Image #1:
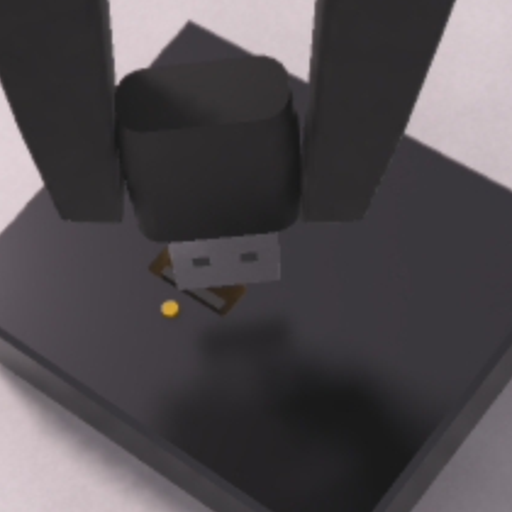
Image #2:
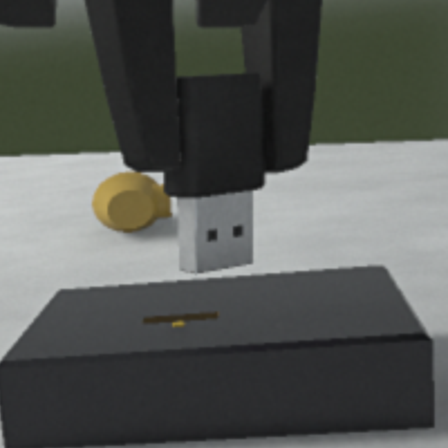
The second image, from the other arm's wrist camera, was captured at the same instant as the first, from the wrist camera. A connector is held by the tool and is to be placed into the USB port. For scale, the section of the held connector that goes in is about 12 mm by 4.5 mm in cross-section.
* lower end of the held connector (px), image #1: (228, 269)
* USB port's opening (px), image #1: (196, 278)
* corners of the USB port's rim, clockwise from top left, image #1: (170, 240), (247, 287), (223, 317), (146, 269)
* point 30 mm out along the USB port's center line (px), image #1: (149, 111)
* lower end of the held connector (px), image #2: (216, 267)
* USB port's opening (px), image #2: (180, 317)
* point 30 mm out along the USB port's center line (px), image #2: (163, 131)
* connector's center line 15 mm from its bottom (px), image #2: (214, 172)
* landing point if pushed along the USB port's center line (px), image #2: (220, 315)
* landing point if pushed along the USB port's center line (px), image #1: (236, 305)
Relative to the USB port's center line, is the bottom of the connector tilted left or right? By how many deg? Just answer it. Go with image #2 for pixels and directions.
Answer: 3 degrees left
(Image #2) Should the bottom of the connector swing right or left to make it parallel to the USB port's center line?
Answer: right
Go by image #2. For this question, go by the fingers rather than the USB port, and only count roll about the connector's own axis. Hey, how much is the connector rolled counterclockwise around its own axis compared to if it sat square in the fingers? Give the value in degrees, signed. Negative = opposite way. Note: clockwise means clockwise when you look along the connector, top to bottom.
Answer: 3
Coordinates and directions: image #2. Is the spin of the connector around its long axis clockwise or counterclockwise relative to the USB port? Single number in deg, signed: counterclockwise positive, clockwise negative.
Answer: 41
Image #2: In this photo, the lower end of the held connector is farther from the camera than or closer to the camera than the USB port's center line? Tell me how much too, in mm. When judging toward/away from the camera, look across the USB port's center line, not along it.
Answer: 0.7 mm closer
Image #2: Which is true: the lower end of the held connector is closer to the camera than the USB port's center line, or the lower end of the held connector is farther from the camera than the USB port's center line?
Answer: closer
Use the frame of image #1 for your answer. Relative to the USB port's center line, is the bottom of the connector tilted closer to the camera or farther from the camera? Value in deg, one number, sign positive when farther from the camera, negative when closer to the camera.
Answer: 3
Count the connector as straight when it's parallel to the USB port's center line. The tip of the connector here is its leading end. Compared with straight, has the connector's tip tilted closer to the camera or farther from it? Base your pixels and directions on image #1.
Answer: Farther from the camera.
